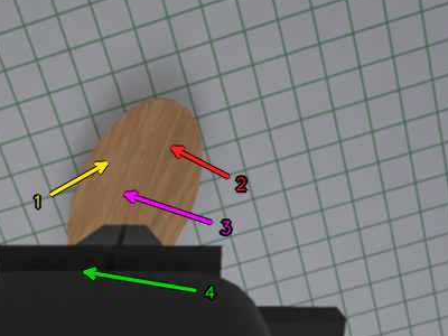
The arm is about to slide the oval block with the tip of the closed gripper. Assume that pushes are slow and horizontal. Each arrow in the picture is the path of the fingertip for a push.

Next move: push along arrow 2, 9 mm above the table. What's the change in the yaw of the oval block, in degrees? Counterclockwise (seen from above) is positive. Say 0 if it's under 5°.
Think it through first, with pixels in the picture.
The push goes from [227, 176] to [172, 148].
In the picture, it goes mostly left.
The center of mass is at [134, 196].
The push's line passes above the center of mass.
Pushing left, above the center of mass, turns it counterclockwise.
Answer: 20
